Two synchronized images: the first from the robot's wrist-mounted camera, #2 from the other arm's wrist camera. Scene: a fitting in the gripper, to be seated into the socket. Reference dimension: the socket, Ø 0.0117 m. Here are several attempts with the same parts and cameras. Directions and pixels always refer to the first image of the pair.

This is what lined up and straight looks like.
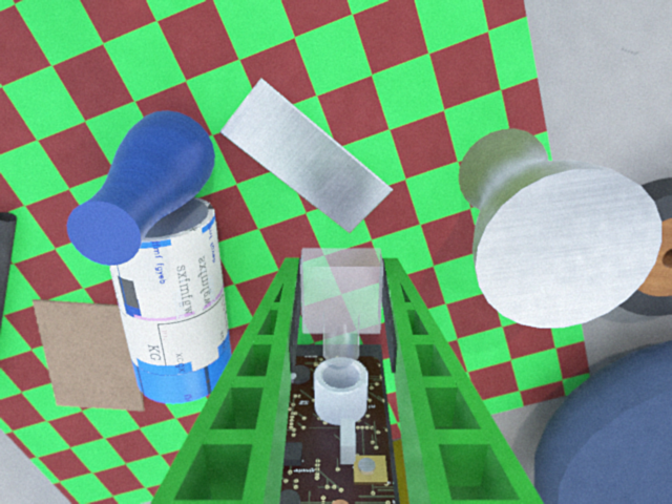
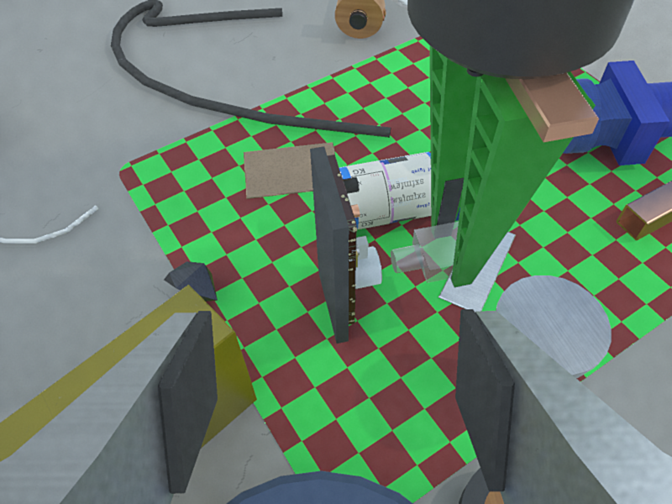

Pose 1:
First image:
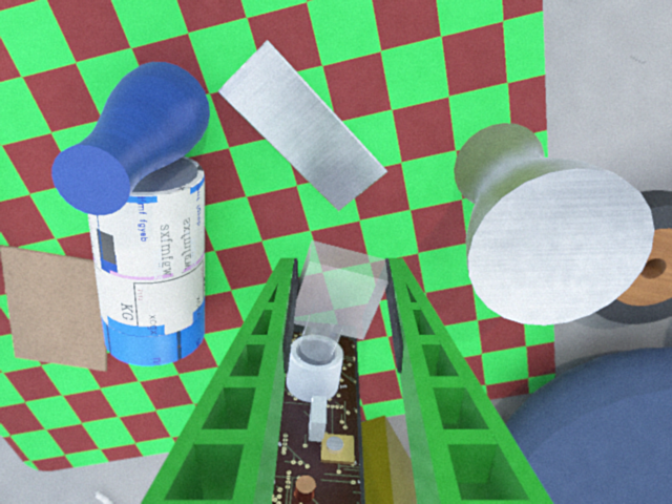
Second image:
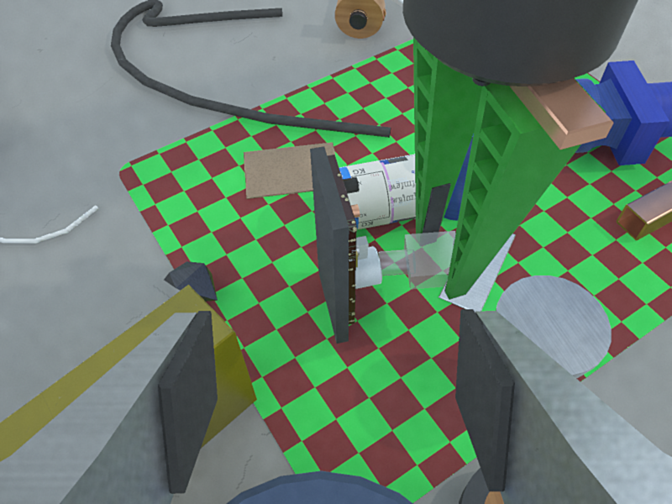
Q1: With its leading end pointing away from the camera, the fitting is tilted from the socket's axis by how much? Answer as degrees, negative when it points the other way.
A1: 2.1
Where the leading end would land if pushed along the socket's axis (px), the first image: (315, 351)
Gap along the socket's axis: 1.0 mm

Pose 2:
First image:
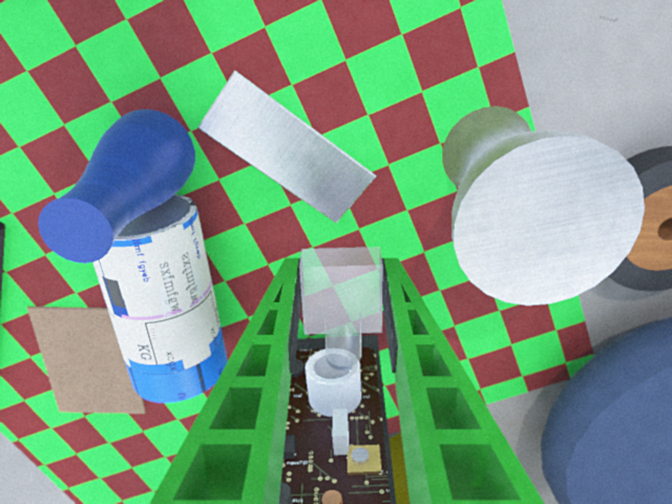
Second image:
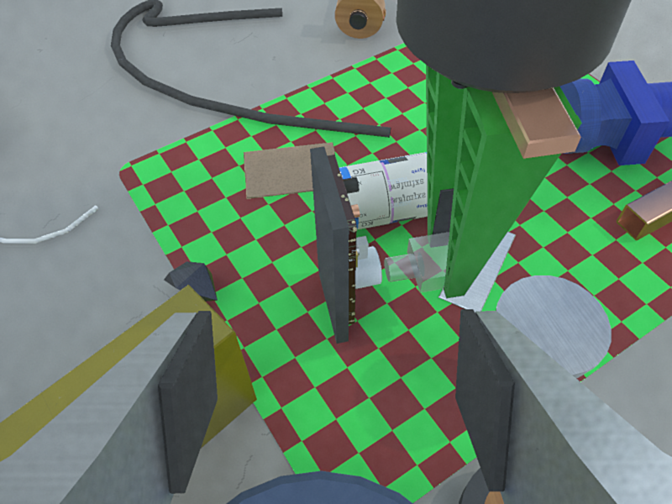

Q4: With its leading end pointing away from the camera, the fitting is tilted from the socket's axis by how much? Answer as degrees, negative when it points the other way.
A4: -0.3
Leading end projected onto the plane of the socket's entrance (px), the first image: (344, 364)
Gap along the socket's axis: 3.5 mm
